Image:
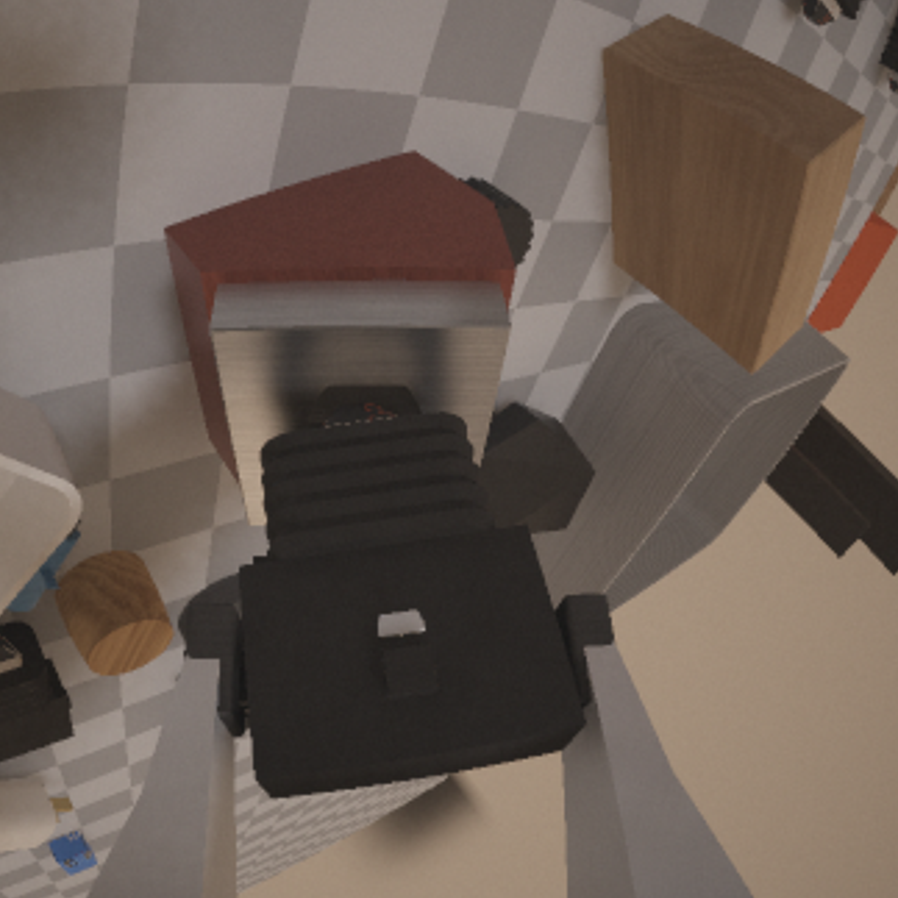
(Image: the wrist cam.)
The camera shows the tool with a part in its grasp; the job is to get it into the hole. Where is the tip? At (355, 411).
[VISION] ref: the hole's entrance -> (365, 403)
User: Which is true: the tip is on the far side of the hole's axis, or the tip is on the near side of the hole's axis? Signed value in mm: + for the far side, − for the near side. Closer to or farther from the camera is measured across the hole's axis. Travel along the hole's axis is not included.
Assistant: -0.8

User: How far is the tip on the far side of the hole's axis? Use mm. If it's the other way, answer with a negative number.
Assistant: -0.8

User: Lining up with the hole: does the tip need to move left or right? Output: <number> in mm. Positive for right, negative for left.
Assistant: 1.9

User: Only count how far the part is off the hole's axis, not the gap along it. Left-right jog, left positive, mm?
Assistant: -1.9 mm

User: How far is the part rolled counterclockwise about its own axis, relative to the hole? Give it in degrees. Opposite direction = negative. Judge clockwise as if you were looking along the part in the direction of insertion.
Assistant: 3

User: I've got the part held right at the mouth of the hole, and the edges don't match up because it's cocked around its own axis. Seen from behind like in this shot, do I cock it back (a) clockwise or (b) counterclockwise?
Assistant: a
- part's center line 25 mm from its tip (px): (377, 526)
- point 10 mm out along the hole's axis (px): (367, 445)
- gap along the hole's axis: 2.6 mm
